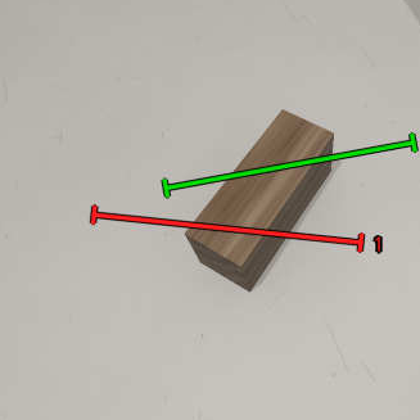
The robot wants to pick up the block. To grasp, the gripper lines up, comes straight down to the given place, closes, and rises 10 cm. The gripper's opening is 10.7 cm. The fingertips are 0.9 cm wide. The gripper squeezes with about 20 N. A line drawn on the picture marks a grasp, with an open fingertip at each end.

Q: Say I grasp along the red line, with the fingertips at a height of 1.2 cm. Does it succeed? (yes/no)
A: yes
